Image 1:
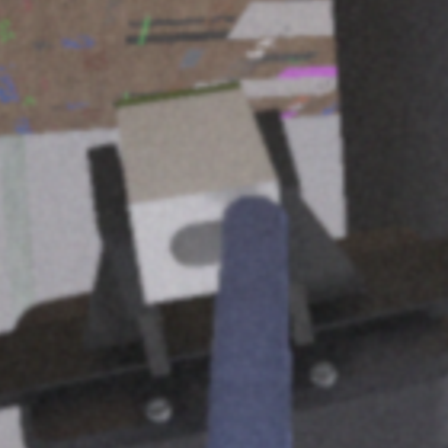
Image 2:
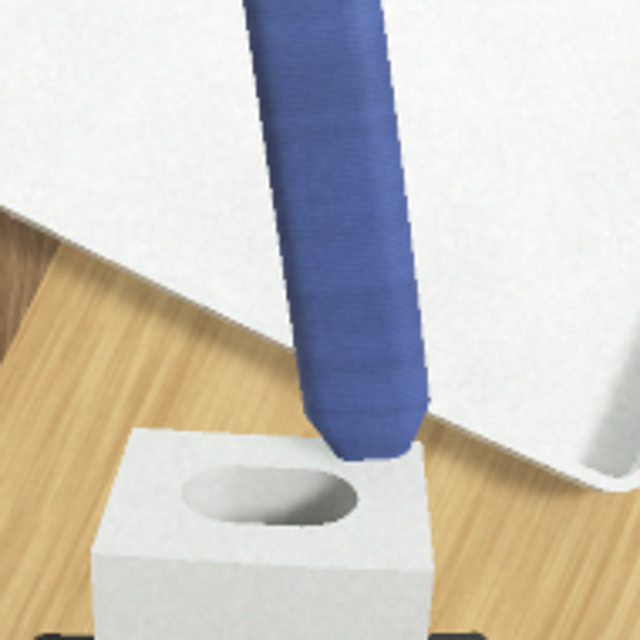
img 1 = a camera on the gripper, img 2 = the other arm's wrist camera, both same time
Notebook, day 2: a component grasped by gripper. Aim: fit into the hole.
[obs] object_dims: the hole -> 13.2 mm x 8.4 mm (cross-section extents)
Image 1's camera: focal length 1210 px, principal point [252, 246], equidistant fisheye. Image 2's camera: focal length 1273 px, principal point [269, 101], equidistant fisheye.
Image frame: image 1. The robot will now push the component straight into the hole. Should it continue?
Not yet. Tilt the component's back end 9° to the right and 3° further from the camera, pivoting on its leading end. Turn it 7° anticlockwise, as seen from its back end. Shift the component 8.5 mm to the left and 5.3 mm further from the camera. Then slide it straight in.

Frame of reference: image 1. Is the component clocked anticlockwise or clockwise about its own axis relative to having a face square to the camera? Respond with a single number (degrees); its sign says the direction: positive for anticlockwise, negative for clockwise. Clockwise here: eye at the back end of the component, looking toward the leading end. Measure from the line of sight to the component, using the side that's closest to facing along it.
0
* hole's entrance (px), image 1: [210, 243]
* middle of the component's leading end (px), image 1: [254, 203]
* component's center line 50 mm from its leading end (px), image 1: [249, 401]
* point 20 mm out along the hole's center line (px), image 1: [227, 313]
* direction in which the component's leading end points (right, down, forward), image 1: [0.01, -0.52, 0.86]
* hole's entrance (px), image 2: [269, 494]
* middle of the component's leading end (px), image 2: [372, 450]
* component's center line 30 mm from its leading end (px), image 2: [322, 78]
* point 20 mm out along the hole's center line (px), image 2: [276, 244]
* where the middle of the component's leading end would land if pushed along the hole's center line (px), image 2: [372, 458]
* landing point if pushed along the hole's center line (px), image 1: [253, 201]

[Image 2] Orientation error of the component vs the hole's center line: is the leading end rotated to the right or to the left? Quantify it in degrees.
right, 10°

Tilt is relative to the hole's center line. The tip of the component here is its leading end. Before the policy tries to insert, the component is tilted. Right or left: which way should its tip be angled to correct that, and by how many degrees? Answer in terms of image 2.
Left, 10 degrees
